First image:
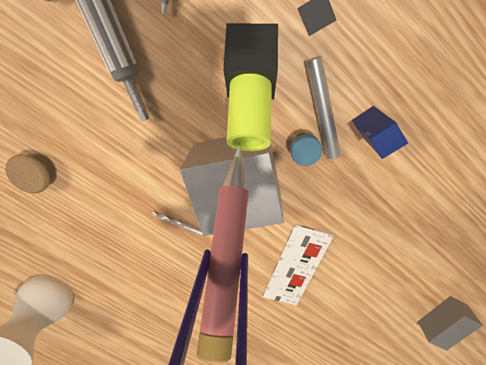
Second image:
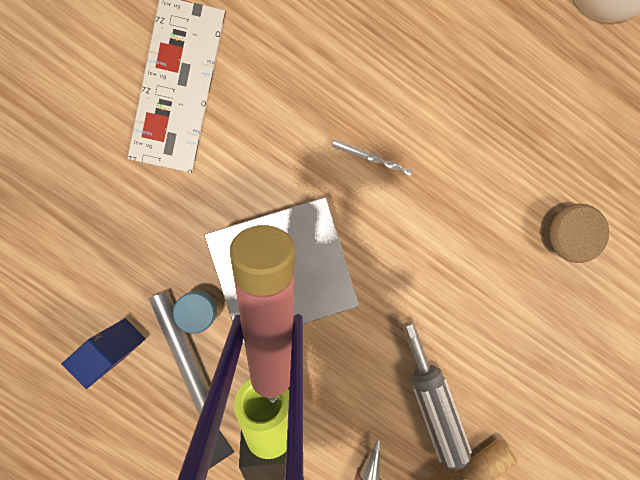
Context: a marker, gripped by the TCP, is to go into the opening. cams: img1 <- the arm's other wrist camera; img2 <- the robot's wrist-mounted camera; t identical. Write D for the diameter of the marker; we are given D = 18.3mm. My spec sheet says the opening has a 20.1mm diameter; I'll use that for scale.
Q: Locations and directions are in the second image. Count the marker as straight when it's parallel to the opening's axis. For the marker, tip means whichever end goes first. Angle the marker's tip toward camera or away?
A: toward
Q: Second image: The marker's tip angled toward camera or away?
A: away
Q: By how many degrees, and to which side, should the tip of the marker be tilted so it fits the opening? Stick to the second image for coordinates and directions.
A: 3° to the right
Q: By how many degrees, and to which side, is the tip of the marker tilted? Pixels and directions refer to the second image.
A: 3° to the left
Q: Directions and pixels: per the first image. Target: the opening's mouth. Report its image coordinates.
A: [248, 143]
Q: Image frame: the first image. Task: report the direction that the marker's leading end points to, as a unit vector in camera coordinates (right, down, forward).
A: [0.11, -0.94, 0.32]
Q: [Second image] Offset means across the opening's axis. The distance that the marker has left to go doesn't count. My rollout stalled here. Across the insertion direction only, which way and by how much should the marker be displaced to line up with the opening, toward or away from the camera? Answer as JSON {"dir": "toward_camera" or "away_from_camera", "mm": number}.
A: {"dir": "away_from_camera", "mm": 3}
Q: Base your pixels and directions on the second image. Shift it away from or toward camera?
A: Away
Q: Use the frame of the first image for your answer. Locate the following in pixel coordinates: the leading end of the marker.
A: [239, 147]
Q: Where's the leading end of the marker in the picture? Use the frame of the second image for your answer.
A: [272, 400]
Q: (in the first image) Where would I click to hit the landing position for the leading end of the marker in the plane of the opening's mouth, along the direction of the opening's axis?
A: [239, 142]
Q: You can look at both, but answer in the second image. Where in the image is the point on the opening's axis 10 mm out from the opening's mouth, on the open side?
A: [260, 393]
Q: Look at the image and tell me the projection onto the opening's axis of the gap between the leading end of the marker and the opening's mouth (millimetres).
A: 4 mm
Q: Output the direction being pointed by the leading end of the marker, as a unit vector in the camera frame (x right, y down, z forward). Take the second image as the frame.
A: [-0.06, 0.66, 0.75]
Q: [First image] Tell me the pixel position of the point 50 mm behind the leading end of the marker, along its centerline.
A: [230, 223]
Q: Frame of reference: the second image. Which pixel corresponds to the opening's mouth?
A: [262, 401]
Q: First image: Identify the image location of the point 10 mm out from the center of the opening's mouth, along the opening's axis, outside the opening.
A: [248, 157]
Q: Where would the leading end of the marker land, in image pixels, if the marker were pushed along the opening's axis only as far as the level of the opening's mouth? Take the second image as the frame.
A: [273, 403]
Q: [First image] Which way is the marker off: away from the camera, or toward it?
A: toward
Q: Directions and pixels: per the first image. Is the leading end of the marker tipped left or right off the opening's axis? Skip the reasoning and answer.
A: right
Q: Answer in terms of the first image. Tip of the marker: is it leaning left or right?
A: Right.
